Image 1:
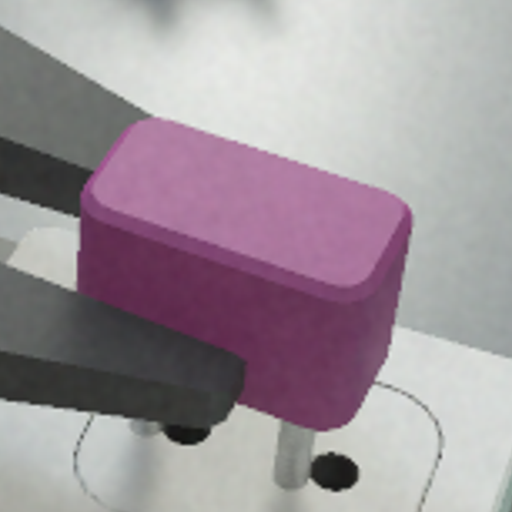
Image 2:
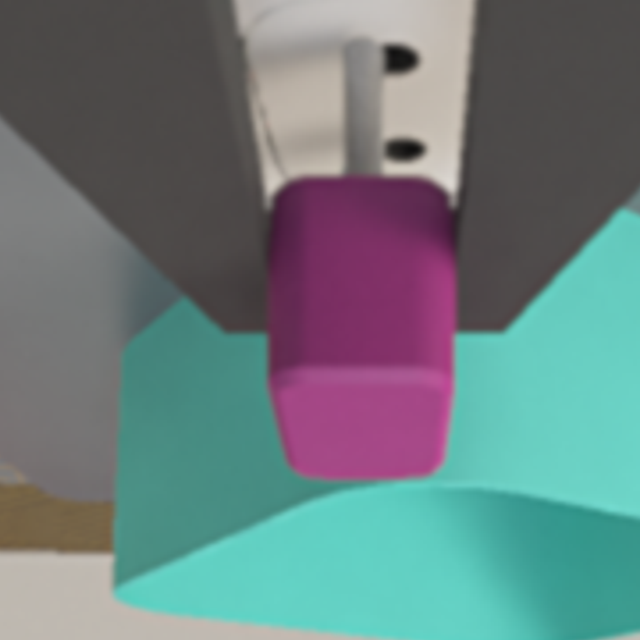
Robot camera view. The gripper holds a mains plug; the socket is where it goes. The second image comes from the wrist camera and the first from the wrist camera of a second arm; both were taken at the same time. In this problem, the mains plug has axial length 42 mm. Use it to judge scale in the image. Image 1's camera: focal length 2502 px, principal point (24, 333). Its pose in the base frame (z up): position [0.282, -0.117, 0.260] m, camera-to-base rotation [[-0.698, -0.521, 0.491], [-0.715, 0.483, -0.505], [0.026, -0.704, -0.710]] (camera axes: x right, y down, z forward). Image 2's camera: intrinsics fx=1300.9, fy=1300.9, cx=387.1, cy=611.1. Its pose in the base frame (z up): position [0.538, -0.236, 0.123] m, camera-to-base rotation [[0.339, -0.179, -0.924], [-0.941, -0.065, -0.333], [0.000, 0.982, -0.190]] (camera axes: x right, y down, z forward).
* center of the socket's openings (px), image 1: (259, 448)
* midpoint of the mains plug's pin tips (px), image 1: (217, 452)
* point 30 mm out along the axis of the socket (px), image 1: (283, 271)
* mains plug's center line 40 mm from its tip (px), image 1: (246, 209)
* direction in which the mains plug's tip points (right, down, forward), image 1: [-0.03, 0.70, 0.71]
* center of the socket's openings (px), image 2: (398, 107)
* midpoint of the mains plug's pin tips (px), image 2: (364, 96)
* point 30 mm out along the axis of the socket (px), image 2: (398, 343)
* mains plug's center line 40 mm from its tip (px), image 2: (363, 423)
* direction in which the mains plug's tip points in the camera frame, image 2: [0.00, -0.98, 0.19]
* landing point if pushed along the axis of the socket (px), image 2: (364, 88)
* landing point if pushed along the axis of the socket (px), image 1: (216, 459)
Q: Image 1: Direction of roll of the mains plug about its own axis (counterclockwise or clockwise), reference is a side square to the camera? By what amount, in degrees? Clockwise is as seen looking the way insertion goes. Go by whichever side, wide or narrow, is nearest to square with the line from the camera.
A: clockwise, 17.7°
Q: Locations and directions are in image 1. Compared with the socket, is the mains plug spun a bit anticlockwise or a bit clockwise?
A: clockwise
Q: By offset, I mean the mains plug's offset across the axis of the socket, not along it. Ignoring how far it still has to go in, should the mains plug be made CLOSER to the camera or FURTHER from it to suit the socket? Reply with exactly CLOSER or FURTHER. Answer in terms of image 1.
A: FURTHER
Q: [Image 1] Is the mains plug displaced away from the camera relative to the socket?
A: No
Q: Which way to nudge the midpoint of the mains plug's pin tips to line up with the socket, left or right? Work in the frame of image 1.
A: right
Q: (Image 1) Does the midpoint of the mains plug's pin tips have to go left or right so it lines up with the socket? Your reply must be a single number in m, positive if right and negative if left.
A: 0.0050
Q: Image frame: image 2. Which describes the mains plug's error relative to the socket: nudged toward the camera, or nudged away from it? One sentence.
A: It's nudged toward the camera.
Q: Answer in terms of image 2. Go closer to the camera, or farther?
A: Farther.
